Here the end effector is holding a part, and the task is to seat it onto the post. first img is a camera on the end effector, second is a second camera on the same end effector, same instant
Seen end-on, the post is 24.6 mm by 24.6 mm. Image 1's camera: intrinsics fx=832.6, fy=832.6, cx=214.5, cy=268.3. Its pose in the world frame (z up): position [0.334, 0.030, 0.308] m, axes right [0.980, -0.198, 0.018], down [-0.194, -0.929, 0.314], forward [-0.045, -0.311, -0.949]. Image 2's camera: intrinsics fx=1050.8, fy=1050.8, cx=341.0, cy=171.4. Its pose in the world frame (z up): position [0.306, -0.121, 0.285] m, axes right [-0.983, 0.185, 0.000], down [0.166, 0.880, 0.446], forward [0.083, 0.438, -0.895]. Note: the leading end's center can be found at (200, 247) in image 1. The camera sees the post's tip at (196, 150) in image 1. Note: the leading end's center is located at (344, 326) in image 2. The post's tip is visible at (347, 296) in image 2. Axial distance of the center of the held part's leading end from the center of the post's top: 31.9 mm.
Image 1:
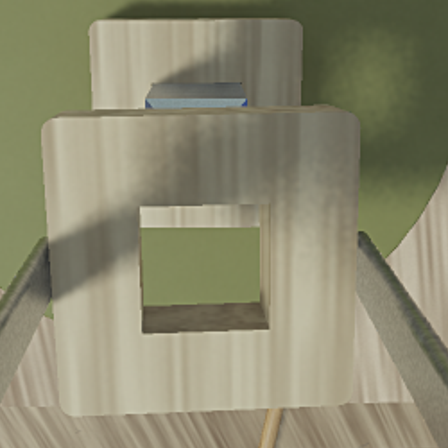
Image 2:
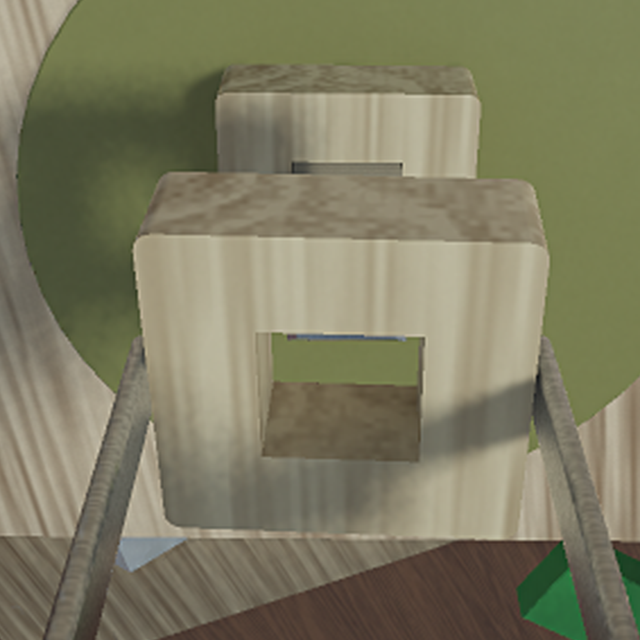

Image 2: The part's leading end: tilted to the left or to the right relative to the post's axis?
Right
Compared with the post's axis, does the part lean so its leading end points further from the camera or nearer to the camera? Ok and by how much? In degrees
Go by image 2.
3° nearer
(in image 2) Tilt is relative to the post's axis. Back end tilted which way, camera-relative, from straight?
Away from the camera.
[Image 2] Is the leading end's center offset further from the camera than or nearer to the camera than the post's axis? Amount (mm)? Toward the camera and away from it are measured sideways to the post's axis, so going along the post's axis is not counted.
15.1 mm nearer
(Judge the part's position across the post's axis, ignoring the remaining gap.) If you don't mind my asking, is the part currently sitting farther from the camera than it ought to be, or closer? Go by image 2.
closer
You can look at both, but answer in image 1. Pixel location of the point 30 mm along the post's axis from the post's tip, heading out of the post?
(196, 176)
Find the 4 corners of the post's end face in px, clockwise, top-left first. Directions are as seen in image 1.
(153, 108), (239, 107), (238, 191), (155, 192)
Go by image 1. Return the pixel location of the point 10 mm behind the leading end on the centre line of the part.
(203, 259)
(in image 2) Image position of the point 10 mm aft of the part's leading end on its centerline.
(342, 364)
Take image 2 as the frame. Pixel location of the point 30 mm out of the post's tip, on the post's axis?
(348, 390)
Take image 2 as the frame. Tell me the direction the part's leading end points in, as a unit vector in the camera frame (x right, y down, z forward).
[0.05, -0.49, 0.87]
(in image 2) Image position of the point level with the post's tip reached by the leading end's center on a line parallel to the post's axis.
(344, 231)
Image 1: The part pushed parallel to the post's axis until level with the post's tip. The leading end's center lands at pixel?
(200, 210)
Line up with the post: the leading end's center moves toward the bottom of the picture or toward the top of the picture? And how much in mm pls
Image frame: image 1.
15.1 mm up
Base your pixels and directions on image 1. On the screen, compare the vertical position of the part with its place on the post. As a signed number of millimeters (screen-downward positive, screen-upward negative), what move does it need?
-15.1 mm
